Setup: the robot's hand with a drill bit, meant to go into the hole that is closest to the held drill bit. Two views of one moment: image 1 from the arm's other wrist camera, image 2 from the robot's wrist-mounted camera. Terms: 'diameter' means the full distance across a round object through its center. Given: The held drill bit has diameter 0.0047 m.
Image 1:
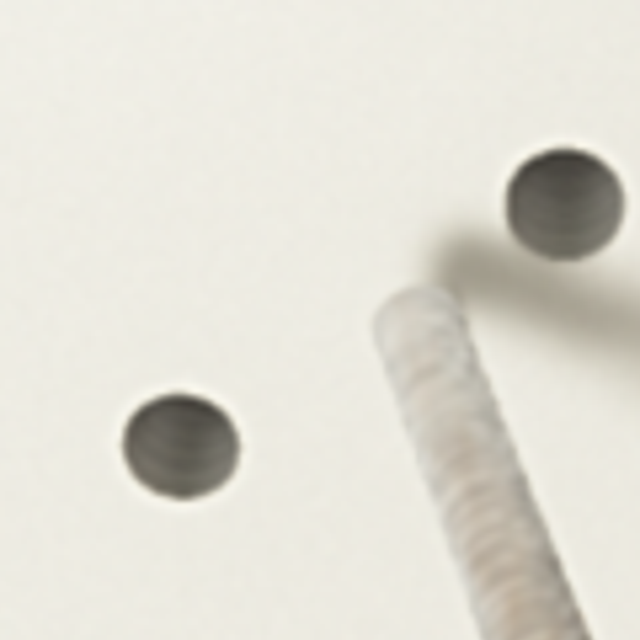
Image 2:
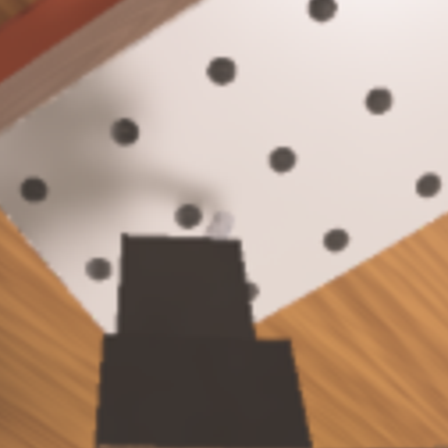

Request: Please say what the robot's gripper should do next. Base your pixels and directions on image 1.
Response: Tilt the drill bit's tail end 15° left and 10° towards the camera, pivoting on its leading end. Shift the drill bit 7 mm right and 4 mm towards the camera. Then slide it straight in.

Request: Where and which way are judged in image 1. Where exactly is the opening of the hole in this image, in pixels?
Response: (565, 204)

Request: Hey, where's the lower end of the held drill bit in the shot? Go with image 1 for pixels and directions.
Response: (414, 318)

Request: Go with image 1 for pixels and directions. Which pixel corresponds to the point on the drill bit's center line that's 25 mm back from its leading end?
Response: (529, 622)

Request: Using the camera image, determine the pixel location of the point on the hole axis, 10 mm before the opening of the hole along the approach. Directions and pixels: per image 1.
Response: (564, 280)

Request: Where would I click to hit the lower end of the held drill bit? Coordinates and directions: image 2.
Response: (224, 220)

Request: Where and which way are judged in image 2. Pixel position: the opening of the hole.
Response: (188, 216)

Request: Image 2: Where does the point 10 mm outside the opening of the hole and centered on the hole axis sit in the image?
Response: (189, 239)

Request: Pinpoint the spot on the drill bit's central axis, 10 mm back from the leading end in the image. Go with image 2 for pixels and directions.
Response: (216, 235)

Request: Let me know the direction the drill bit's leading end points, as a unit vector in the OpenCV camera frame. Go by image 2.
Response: [0.23, -0.22, 0.95]

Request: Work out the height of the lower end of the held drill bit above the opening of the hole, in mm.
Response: 7 mm

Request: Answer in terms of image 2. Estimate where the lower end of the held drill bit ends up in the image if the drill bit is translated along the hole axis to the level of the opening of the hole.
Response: (222, 203)

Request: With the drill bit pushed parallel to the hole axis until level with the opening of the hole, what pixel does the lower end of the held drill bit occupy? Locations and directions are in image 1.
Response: (420, 261)

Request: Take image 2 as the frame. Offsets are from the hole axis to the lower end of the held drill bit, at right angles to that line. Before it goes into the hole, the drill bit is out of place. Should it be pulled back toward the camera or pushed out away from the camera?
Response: Pushed out
